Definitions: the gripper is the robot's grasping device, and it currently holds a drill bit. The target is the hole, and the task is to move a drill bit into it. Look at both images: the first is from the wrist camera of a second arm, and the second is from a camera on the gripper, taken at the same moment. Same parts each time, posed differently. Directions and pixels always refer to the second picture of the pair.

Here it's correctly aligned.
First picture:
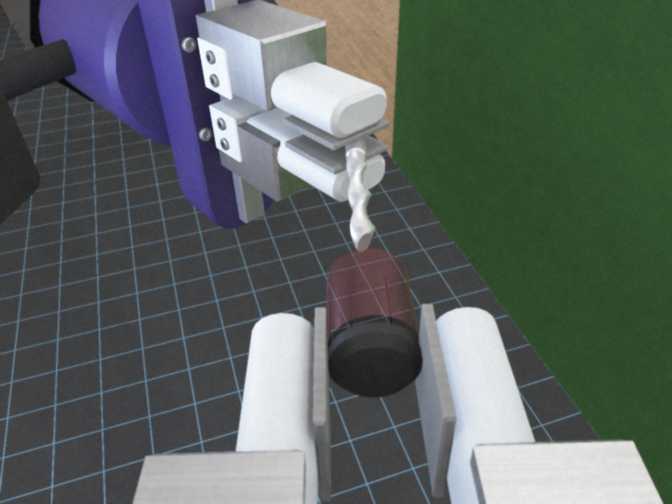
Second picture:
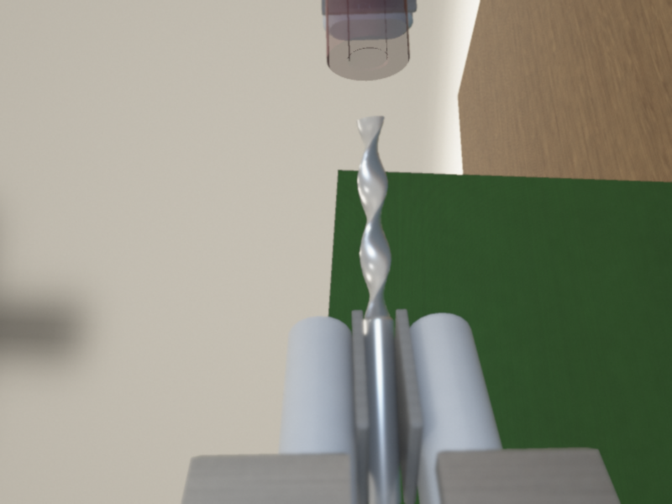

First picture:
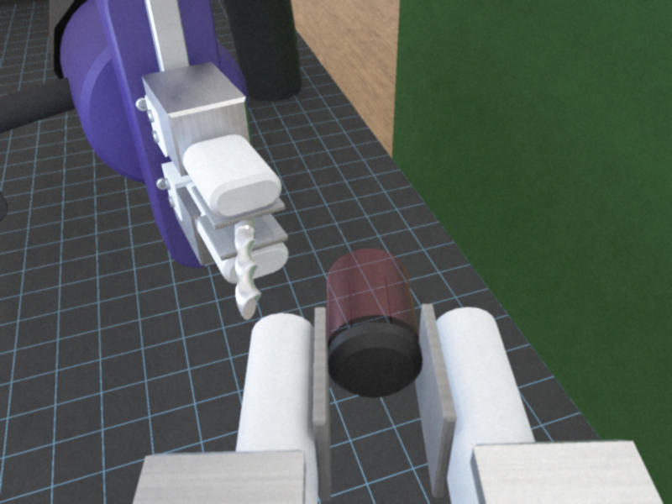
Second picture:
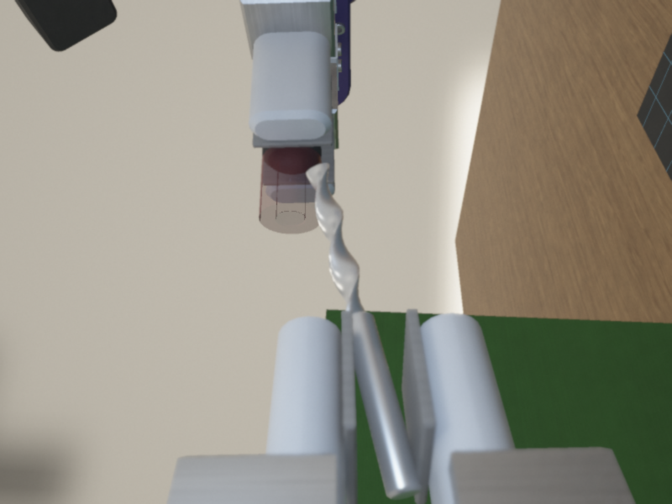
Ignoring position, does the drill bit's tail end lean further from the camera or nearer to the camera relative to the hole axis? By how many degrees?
Nearer, 10°

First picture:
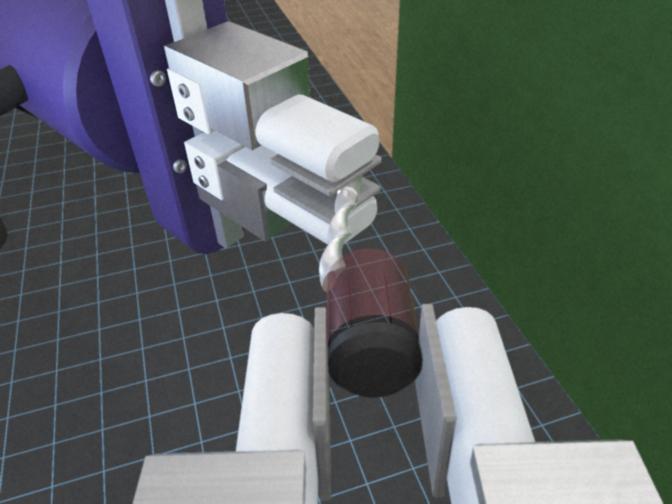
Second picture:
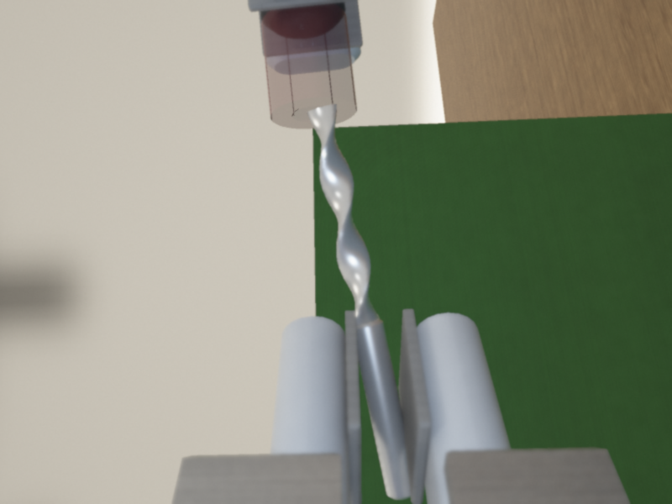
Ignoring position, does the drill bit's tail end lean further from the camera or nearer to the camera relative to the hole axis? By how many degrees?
Further, 7°

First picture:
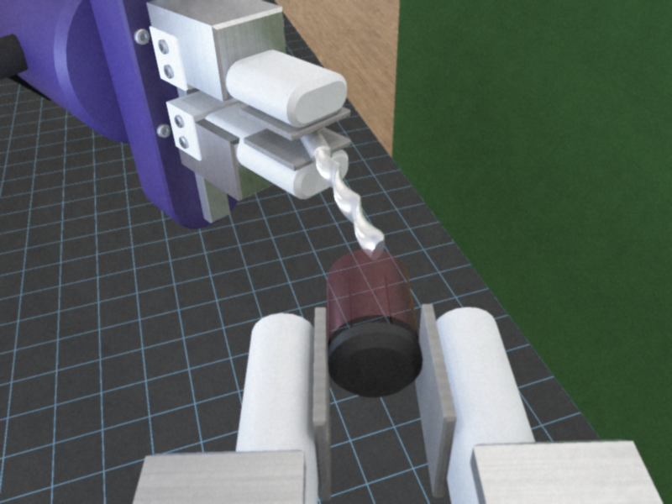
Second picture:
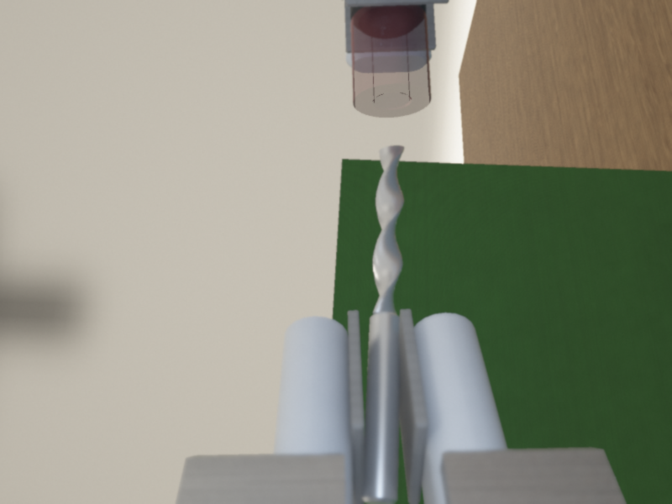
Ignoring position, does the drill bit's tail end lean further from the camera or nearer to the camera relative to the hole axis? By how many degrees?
Nearer, 18°

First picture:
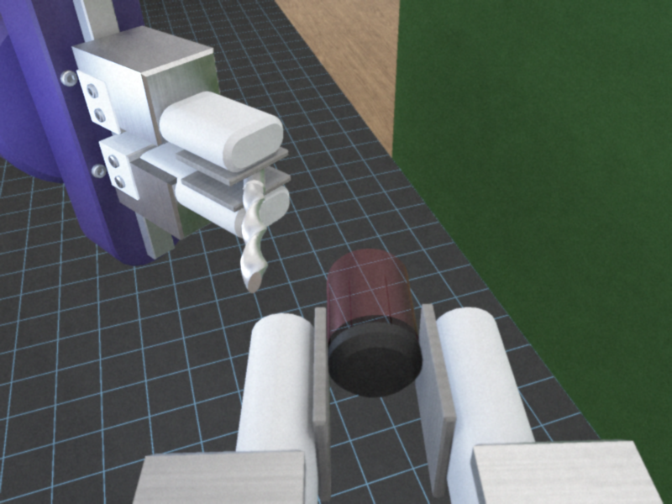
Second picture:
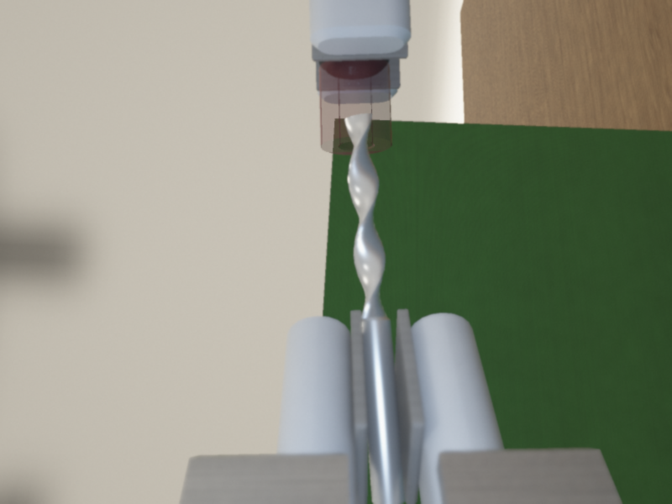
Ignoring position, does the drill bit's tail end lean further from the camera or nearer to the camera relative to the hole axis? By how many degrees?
Nearer, 6°
